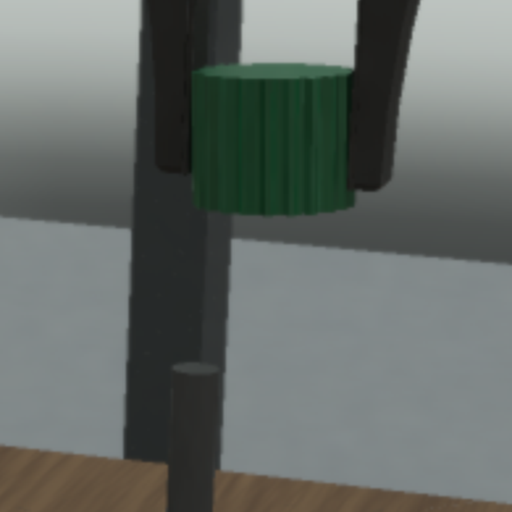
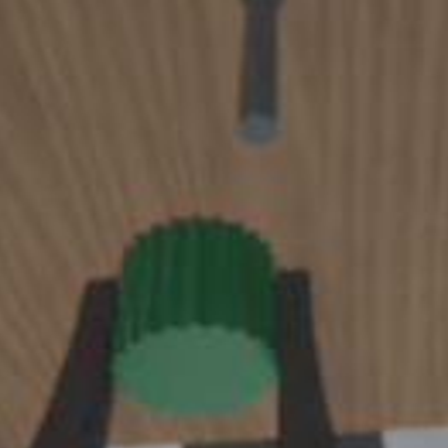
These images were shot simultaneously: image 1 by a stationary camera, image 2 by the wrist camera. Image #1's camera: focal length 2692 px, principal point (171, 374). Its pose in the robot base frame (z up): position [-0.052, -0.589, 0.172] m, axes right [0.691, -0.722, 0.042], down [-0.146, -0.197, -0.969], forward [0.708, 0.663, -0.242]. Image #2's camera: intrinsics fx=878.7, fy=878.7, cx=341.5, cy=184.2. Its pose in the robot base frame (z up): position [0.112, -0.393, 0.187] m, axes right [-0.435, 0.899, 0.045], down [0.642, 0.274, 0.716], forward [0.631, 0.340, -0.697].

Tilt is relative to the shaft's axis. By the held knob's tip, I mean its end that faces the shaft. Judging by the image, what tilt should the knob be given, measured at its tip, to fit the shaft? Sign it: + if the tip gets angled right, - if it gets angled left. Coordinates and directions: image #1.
-3°

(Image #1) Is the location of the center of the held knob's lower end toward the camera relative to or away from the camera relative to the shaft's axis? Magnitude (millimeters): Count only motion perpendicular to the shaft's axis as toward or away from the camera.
Away, 2.6 mm
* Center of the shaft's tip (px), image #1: (196, 368)
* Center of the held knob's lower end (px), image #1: (274, 203)
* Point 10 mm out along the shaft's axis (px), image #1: (199, 292)
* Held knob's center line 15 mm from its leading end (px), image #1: (274, 86)
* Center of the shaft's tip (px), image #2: (257, 130)
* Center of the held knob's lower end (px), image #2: (198, 264)
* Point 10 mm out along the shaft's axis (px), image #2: (255, 178)
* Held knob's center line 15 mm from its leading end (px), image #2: (197, 359)
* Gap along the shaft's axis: 21.4 mm
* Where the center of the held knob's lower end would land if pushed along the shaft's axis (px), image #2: (208, 156)
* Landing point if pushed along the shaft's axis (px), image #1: (265, 367)

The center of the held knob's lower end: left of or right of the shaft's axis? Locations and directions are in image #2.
Left

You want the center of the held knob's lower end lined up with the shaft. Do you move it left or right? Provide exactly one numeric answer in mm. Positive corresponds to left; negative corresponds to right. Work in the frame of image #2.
-7.1
